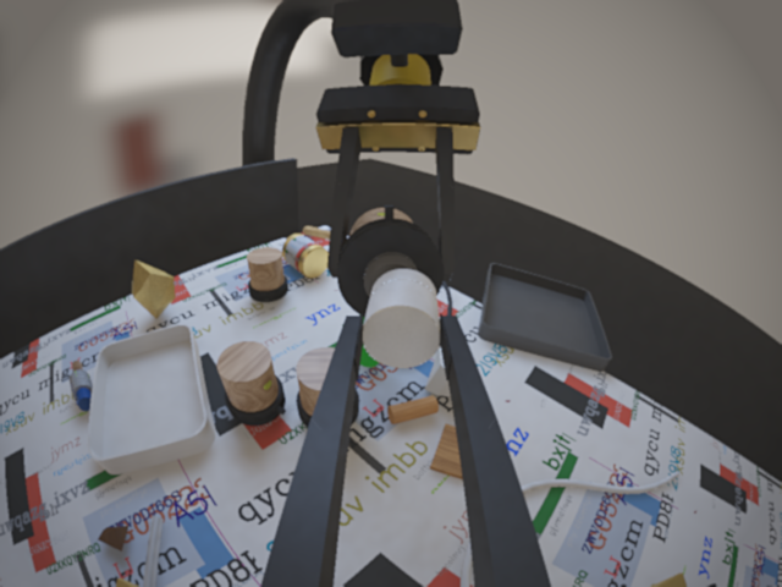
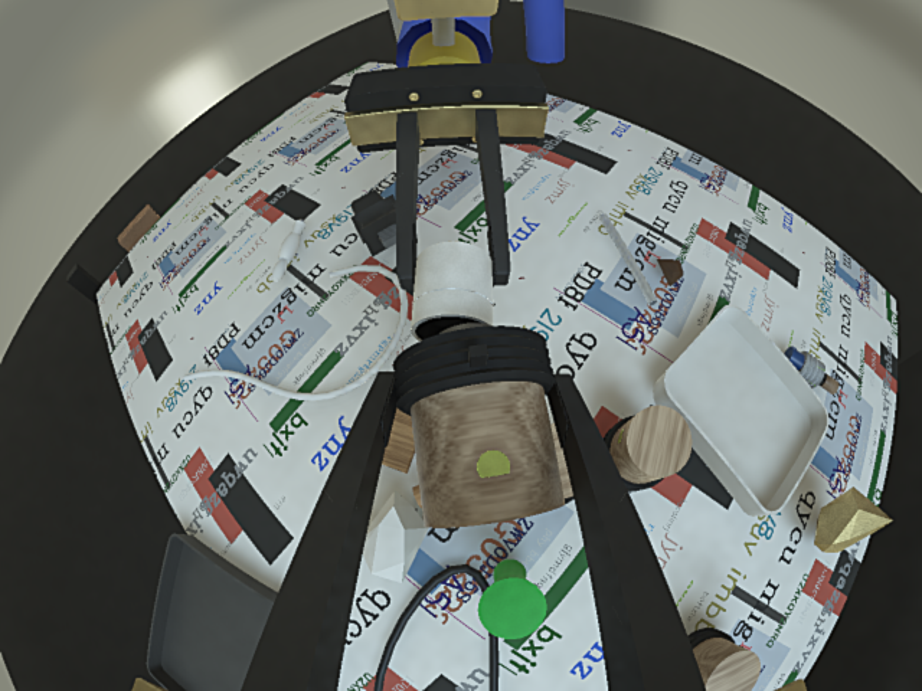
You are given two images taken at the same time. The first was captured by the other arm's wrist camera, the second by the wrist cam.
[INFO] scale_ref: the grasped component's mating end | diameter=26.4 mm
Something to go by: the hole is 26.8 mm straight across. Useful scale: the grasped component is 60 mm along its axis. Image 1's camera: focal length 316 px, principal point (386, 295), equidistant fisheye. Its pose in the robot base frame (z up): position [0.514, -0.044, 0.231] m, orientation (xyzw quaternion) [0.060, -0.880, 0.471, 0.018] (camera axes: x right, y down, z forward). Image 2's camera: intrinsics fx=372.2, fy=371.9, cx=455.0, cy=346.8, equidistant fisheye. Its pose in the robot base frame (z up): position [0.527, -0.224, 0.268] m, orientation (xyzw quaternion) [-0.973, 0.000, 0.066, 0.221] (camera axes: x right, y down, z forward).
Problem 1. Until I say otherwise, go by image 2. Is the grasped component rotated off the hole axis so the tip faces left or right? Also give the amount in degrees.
Left, 9°
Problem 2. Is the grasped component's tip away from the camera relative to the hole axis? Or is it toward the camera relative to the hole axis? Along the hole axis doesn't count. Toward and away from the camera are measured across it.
Toward
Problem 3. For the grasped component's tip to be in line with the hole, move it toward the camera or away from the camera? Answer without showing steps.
Away
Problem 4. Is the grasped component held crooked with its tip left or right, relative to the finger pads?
Left
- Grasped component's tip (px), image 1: (392, 285)
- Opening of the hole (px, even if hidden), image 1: (403, 298)
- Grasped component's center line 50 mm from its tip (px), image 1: (385, 246)
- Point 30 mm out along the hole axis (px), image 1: (405, 270)
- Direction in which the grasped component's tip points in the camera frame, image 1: [0.07, 0.49, -0.87]
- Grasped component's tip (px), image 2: (467, 337)
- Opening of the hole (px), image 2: (452, 333)
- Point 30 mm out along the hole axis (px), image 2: (450, 415)
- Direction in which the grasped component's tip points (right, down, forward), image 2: [-0.14, -0.92, 0.37]
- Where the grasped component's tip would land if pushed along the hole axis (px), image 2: (467, 328)
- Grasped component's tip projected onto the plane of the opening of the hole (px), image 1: (392, 289)
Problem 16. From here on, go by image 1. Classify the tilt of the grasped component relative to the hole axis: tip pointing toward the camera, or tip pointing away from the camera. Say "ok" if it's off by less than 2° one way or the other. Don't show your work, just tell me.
ok
